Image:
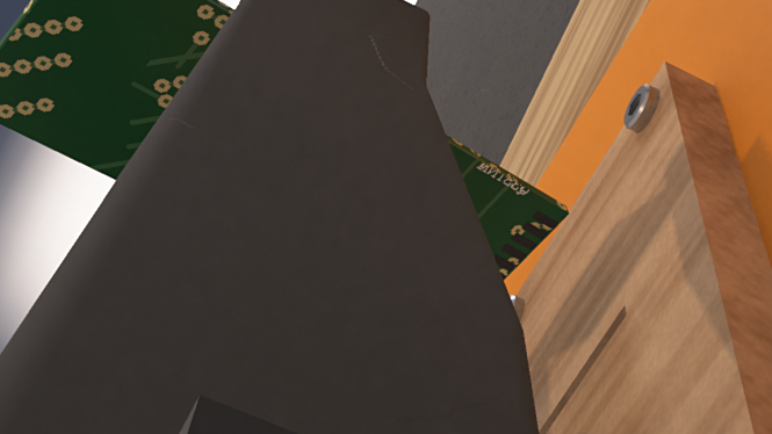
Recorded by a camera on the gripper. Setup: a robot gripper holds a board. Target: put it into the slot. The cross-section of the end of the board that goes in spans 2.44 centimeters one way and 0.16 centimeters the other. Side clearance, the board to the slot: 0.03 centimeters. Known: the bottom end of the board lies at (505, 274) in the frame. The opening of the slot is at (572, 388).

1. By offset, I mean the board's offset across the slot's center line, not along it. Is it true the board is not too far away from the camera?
No
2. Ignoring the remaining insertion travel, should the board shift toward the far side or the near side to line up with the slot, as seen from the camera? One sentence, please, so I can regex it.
It should shift toward the near side.
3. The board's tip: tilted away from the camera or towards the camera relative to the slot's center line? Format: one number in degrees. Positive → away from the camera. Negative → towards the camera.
20
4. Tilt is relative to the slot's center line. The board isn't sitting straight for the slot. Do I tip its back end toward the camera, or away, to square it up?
Away
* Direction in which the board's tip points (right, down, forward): [0.72, 0.45, 0.53]
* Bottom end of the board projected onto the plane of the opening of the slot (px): (568, 303)
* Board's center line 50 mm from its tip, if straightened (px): (134, 108)
